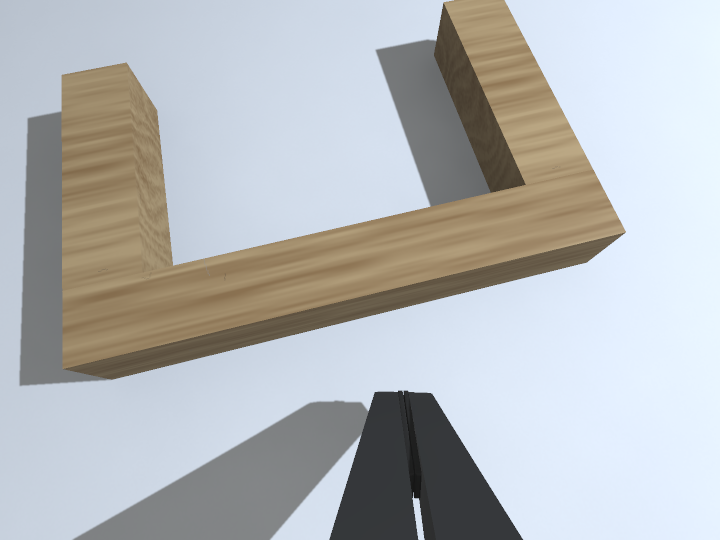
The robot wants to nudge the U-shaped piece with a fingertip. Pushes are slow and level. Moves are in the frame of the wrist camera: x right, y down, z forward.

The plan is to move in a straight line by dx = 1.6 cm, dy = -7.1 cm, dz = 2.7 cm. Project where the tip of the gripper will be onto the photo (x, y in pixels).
[444, 157]

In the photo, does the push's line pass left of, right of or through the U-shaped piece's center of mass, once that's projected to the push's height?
Right of it

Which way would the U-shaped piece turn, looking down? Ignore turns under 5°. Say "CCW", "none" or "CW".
CCW

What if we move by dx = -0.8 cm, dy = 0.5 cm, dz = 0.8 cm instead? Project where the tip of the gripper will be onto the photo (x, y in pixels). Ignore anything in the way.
[372, 407]

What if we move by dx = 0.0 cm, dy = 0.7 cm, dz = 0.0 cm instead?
[402, 427]
